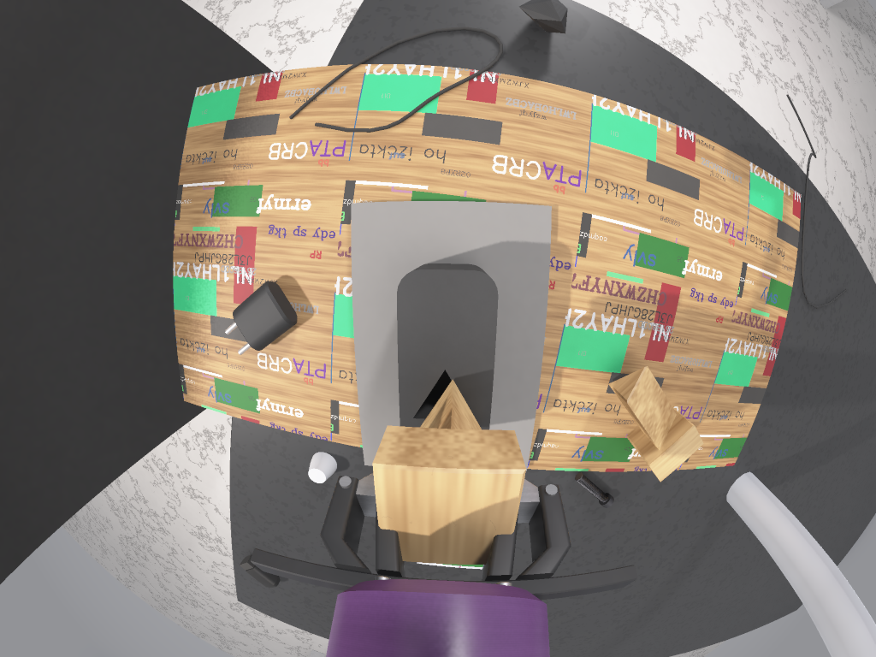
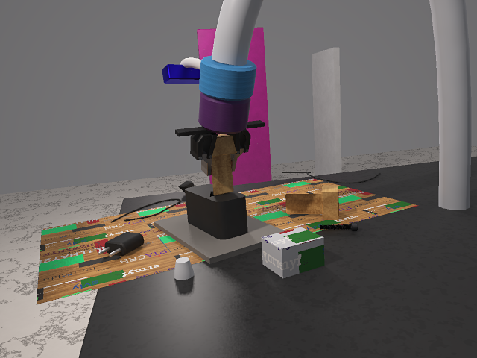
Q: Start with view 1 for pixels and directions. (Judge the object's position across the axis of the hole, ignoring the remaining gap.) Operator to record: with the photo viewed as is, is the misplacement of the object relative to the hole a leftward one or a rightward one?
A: Rightward
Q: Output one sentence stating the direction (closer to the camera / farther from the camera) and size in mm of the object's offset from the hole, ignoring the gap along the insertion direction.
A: The object is 4 mm farther from the camera.
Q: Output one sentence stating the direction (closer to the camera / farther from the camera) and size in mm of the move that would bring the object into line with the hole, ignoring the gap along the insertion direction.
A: Move it 4 mm closer to the camera.
